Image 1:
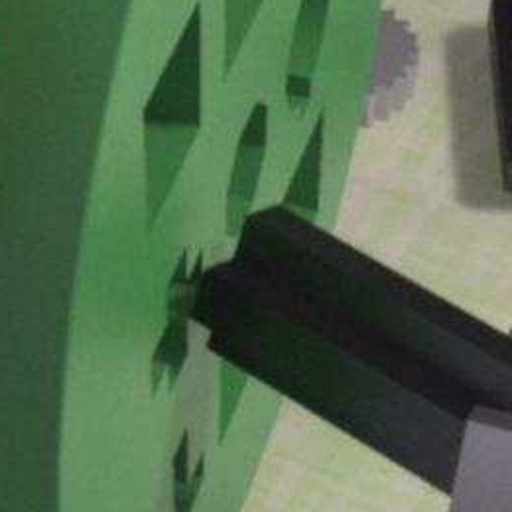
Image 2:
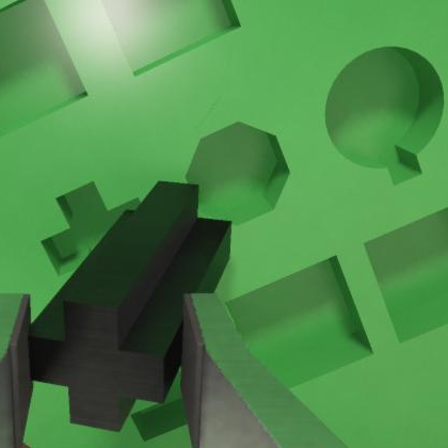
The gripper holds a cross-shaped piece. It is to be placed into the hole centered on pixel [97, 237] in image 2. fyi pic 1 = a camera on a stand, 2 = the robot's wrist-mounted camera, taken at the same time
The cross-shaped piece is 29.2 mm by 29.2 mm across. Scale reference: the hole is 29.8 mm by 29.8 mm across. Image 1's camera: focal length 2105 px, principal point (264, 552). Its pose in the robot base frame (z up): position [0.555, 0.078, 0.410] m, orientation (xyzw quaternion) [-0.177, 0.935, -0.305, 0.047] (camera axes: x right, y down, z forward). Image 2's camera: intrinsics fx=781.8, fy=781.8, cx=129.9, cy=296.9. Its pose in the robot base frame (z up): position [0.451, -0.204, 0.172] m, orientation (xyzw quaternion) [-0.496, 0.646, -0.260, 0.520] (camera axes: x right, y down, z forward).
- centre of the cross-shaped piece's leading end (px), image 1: (240, 276)
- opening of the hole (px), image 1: (177, 322)
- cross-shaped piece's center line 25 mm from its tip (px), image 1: (344, 337)
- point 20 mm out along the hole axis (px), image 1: (281, 348)
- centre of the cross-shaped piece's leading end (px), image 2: (177, 233)
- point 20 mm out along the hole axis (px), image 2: (96, 259)
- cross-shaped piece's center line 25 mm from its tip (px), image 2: (152, 273)
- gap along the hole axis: 0.57 cm
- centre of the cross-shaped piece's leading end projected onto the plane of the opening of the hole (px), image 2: (175, 228)
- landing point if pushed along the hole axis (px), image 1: (212, 269)
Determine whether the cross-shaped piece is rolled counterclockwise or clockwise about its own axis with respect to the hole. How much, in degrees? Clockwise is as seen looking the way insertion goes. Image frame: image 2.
25° clockwise
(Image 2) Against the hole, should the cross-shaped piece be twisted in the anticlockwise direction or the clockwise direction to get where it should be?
anticlockwise
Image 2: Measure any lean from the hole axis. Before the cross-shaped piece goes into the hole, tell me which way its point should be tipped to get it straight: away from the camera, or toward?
Away
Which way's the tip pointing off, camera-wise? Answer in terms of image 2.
Toward the camera.
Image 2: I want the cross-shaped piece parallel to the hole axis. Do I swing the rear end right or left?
right
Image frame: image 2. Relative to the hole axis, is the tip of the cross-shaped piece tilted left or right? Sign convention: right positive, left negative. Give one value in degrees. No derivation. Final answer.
20
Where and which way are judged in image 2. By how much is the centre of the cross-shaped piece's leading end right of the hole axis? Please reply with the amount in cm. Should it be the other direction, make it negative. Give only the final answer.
2.18
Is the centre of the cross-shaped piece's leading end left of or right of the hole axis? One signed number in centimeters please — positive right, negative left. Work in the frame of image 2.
2.18
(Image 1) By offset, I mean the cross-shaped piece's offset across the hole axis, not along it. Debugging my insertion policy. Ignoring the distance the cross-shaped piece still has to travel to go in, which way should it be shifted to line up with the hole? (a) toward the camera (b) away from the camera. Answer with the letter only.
a
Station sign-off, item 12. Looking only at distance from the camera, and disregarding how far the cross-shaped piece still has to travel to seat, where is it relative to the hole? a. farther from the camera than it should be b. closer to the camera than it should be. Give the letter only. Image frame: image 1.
a
